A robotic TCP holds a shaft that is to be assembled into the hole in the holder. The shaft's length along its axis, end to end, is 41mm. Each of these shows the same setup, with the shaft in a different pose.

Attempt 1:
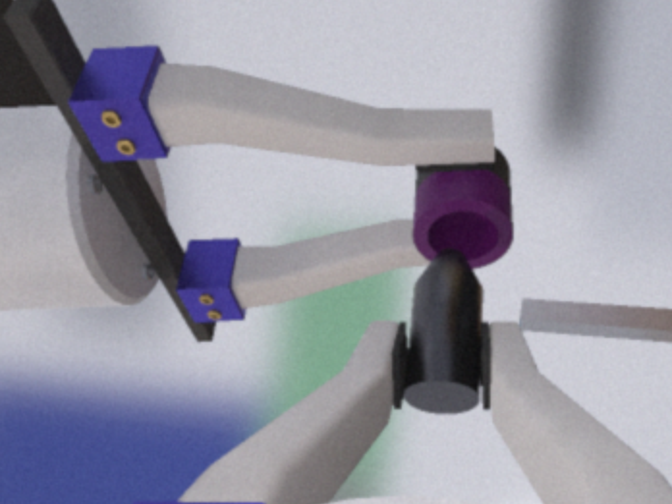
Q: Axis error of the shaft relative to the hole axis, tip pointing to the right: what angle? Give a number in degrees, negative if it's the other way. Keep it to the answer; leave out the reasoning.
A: 2
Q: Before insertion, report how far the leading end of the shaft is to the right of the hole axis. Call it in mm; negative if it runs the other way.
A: -3.2
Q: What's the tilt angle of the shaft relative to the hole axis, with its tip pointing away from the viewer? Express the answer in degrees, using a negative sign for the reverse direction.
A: -4
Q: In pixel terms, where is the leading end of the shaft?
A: (450, 257)
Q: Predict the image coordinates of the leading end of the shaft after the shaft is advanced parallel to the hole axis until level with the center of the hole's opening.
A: (451, 235)
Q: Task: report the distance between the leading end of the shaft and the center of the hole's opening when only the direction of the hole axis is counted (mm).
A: 7.6

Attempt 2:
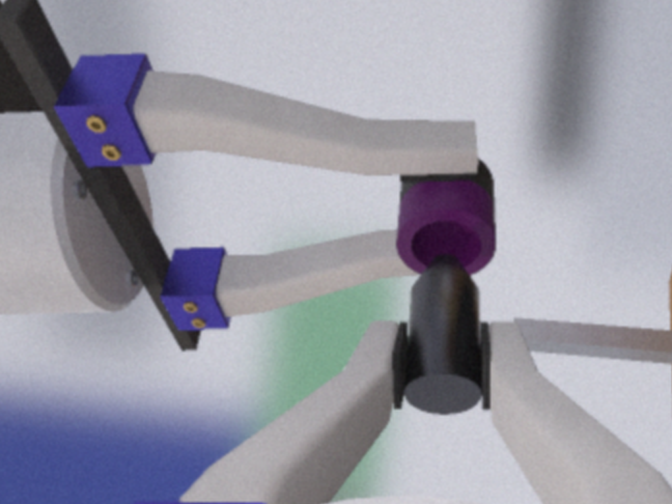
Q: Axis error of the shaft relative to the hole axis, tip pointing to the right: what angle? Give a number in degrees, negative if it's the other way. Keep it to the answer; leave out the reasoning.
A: 0
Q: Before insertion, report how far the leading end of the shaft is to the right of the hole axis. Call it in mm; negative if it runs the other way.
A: 0.0
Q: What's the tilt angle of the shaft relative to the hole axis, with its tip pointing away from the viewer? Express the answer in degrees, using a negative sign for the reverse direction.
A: 0
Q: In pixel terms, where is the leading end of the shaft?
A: (445, 263)
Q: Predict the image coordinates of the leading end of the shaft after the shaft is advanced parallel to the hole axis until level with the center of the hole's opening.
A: (446, 246)
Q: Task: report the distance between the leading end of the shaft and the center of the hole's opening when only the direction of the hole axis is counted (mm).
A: 6.2

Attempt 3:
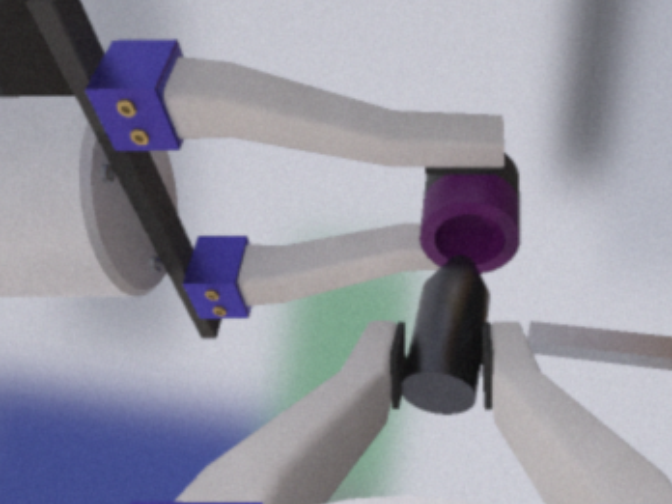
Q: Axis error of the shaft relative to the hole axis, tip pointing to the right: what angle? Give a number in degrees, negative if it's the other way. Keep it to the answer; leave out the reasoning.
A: 5
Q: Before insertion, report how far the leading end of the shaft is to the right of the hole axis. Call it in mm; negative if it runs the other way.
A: -1.8
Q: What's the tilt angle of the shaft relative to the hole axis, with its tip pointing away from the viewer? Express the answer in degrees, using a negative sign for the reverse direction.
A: 0
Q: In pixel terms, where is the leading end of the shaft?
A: (461, 264)
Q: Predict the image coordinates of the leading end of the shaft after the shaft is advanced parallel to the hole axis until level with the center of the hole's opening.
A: (462, 245)
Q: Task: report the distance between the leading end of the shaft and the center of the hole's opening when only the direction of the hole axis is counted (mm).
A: 7.2

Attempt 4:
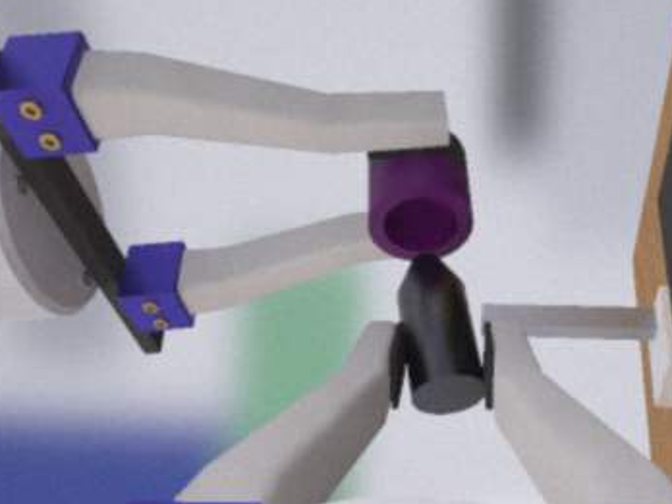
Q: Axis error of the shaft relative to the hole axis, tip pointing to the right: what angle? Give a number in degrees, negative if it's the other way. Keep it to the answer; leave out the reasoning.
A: -5
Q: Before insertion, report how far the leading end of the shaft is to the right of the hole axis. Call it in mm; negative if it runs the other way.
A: 0.7
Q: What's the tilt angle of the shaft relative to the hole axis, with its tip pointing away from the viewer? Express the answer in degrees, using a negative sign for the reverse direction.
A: -1
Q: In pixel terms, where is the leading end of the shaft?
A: (425, 262)
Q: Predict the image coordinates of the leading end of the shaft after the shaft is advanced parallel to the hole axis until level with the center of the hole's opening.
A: (424, 251)
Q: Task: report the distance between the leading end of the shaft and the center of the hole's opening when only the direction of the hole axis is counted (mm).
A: 3.8

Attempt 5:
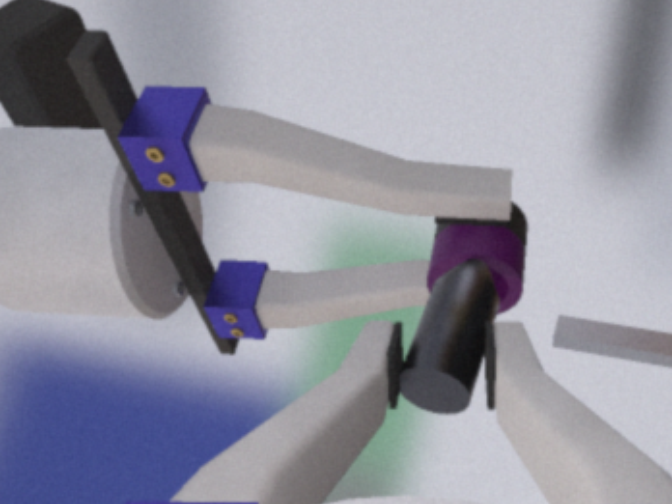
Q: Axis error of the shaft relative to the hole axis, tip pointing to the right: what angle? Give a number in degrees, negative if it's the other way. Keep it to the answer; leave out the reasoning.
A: 8
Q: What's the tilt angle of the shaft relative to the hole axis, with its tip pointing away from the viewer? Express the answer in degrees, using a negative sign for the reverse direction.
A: 3
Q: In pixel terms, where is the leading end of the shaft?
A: (475, 268)
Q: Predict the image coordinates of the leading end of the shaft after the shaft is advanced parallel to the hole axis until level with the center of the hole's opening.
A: (476, 261)
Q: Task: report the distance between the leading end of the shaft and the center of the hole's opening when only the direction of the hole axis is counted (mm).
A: 2.5

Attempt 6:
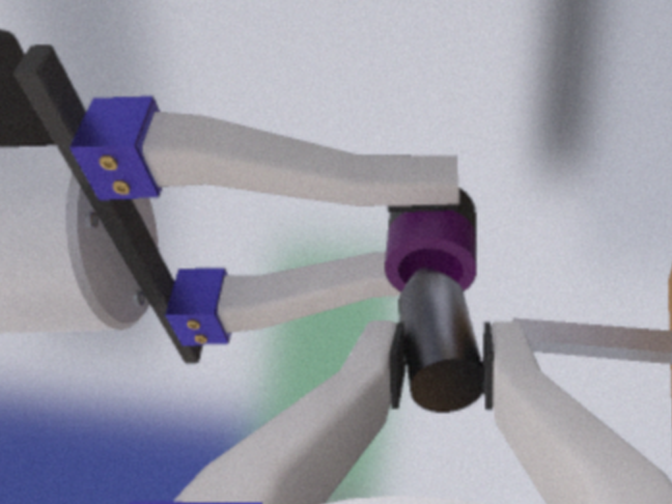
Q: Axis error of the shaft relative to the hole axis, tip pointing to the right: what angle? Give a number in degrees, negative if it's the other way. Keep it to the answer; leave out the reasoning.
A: -9
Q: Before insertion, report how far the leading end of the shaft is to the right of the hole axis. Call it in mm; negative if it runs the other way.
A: -1.1
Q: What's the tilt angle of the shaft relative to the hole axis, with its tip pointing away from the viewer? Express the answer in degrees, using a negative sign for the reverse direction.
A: 12
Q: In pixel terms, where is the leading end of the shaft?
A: (426, 278)
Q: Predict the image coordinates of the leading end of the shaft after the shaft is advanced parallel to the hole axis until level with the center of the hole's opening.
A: (427, 248)
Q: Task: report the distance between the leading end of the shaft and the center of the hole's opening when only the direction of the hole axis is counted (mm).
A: 11.3

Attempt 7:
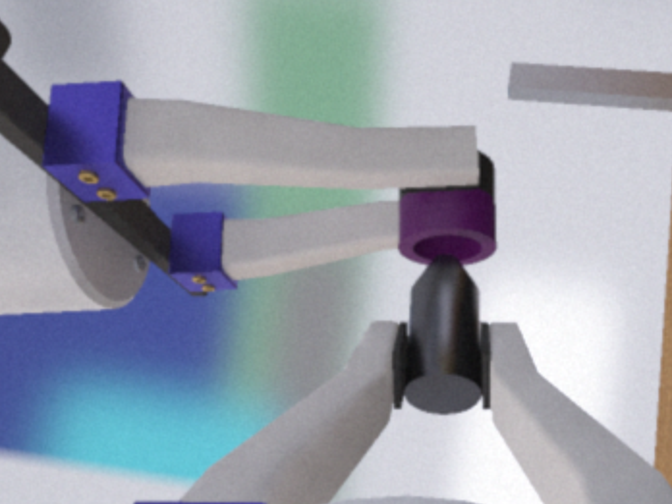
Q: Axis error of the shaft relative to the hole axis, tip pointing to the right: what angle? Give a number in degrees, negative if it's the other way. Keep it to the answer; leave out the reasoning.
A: 1
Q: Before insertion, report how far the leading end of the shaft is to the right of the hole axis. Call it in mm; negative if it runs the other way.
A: -0.5
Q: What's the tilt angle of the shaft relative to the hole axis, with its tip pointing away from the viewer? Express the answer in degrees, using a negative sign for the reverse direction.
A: 21
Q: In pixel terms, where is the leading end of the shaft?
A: (445, 263)
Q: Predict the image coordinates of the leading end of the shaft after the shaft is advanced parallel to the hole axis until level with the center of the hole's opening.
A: (445, 240)
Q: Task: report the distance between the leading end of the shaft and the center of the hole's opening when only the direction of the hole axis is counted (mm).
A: 6.5

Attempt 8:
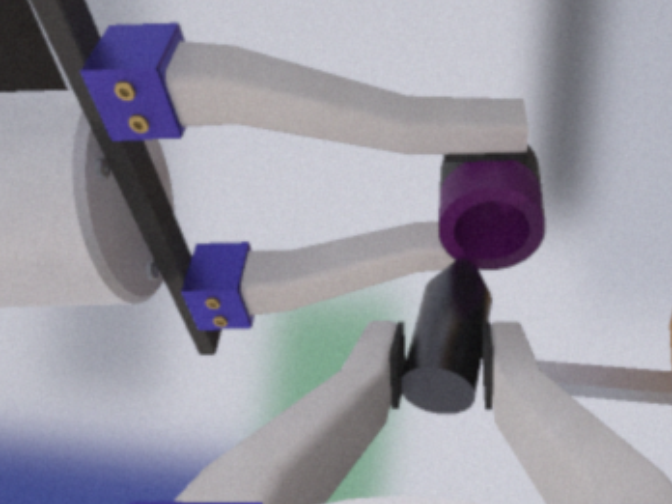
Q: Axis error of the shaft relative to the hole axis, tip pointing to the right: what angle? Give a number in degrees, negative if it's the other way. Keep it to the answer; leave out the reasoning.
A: 9
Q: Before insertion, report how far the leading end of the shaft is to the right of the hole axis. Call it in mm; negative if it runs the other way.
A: -7.2
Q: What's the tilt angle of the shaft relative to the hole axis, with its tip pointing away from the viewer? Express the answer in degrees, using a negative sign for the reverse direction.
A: 1
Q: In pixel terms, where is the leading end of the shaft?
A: (464, 269)
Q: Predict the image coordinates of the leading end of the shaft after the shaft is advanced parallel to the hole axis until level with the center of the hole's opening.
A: (464, 267)
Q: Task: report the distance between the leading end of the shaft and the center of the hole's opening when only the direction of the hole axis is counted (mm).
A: 0.7
